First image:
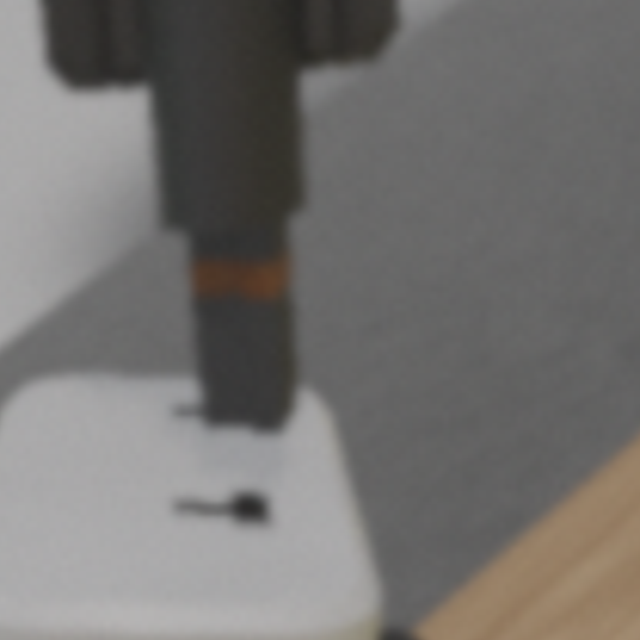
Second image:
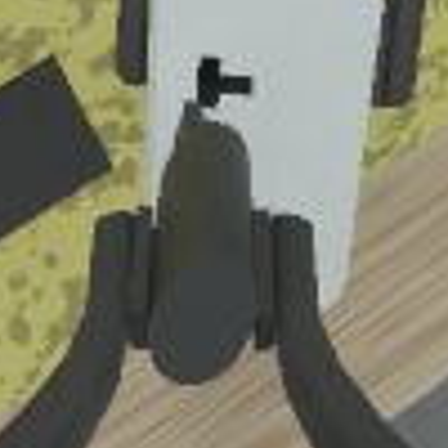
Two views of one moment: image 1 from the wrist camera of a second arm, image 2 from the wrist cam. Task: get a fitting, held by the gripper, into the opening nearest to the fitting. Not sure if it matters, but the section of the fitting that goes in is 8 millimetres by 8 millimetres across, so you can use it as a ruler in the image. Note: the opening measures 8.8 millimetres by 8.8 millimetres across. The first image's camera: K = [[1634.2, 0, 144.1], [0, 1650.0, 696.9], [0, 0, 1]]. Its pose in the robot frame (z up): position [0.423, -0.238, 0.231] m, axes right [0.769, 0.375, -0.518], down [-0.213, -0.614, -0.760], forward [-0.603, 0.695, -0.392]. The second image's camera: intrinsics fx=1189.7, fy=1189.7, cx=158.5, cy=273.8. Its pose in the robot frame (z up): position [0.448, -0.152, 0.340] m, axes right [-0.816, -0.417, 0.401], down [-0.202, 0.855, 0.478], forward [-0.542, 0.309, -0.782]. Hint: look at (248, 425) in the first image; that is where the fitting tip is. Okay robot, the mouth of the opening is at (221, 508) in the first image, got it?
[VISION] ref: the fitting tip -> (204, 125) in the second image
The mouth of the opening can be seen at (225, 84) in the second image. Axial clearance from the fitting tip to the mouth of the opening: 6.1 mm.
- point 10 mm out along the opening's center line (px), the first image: (225, 397)
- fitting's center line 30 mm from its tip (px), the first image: (223, 65)
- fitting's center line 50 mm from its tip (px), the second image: (201, 318)
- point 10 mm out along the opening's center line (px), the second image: (218, 110)
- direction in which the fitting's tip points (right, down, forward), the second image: [0.04, -0.57, 0.82]
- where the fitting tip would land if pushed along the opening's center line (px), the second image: (208, 109)
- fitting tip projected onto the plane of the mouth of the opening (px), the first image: (245, 491)

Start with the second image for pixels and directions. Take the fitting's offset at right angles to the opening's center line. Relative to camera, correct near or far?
Near

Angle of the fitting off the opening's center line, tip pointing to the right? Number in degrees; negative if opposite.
-7

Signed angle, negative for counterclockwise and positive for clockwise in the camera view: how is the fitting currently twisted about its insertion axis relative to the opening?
13°

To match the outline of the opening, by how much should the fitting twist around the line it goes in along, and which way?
Anticlockwise, 13°.

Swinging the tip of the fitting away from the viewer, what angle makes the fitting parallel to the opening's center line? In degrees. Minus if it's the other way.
+1

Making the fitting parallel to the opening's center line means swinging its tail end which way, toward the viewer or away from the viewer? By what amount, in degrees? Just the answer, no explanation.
toward, 1 degree
